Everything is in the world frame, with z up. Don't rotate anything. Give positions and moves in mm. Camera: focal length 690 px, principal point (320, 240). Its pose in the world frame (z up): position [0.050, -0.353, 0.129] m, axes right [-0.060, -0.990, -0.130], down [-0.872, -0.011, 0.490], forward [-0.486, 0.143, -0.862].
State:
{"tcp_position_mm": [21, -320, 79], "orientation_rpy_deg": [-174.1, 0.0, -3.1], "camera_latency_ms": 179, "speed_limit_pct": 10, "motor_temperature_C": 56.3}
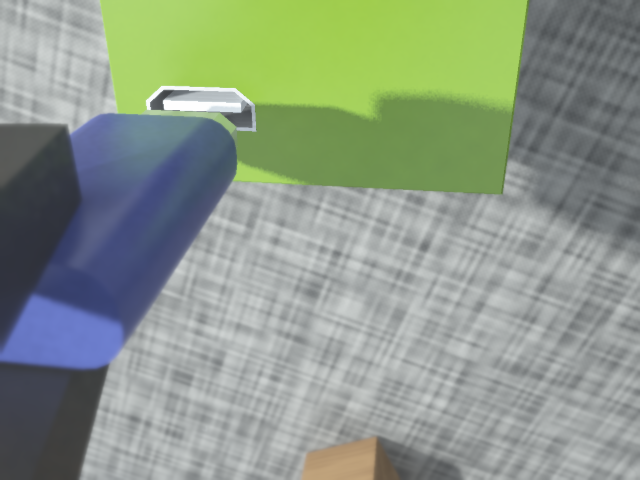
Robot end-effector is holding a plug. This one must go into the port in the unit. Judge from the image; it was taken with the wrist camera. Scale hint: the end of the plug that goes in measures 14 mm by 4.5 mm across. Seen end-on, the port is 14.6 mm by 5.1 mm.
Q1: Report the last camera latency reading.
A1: 179 ms
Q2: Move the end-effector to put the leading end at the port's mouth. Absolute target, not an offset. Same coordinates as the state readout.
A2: [21, -320, 71]
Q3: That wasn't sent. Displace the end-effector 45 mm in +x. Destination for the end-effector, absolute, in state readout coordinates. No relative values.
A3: [66, -320, 79]
